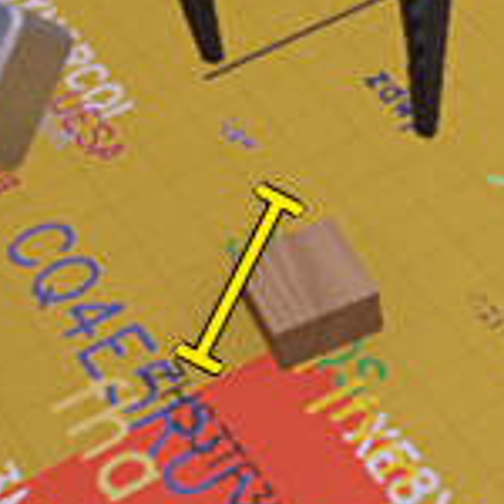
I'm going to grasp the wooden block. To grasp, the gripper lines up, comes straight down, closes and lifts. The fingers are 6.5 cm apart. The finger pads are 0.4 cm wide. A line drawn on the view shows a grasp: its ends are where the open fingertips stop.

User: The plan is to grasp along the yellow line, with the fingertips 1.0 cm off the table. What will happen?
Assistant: It slips out as the fingers close.
